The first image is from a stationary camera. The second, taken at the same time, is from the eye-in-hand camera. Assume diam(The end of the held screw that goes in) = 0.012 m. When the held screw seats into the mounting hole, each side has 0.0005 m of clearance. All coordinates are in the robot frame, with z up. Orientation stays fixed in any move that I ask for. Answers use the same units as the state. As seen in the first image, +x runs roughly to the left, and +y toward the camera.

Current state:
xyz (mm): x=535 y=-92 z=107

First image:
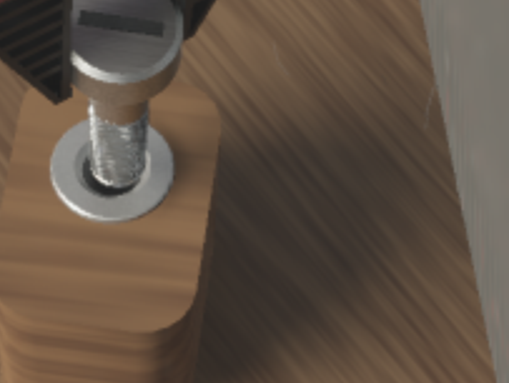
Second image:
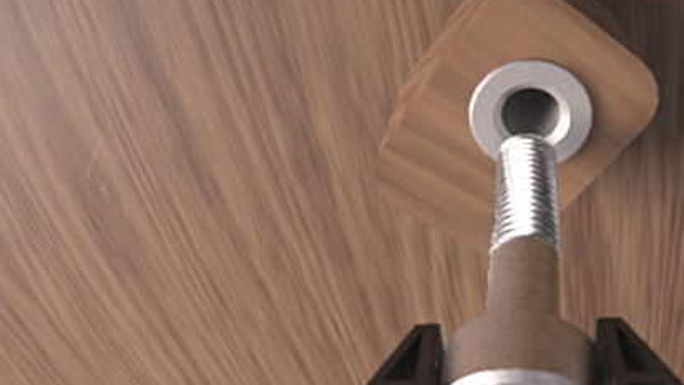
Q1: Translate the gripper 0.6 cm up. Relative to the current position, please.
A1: x=0 y=0 z=6
